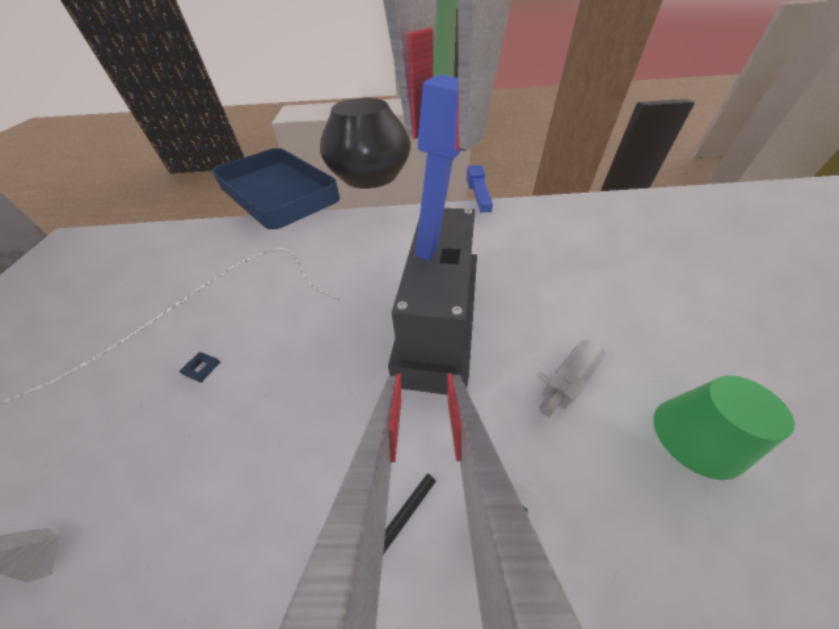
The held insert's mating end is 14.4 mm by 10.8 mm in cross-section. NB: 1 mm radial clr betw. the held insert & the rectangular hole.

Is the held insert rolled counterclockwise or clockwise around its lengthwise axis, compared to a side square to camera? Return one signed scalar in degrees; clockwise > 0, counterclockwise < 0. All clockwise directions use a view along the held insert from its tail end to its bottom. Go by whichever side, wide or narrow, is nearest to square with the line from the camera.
+15.6
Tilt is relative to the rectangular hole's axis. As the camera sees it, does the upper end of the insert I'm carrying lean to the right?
Yes
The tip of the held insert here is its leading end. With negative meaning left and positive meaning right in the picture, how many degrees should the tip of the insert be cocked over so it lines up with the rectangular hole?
8.3°
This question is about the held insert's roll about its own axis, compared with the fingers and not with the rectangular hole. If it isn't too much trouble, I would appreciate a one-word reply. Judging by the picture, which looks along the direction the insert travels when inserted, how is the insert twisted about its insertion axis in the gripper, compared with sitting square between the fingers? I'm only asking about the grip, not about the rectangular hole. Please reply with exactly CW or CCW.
CCW
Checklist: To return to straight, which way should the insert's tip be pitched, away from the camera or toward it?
The tip should be pitched 1.9° away from the camera.
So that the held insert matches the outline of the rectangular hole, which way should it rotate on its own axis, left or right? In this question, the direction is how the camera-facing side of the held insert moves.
right
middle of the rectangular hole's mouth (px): [450, 256]
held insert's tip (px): [425, 253]
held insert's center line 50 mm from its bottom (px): [436, 181]
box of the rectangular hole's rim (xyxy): [439, 248, 460, 264]
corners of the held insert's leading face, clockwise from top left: [422, 246], [435, 250], [429, 260], [415, 256]
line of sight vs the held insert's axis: 54.1°
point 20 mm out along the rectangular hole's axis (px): [451, 230]
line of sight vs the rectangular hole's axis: 51.7°
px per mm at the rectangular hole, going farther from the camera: 0.9
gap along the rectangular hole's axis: 1.3 mm
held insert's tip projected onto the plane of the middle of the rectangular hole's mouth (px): [425, 254]
